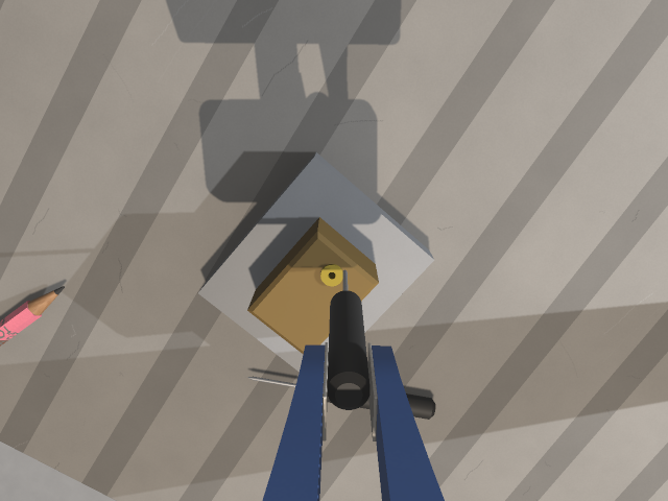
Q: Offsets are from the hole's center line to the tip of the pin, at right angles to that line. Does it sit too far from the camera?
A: No.
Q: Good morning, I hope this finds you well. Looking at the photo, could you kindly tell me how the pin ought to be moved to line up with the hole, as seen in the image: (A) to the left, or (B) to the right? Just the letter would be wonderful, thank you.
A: A
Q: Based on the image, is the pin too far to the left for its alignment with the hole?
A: No
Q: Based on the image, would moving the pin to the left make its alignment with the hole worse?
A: No
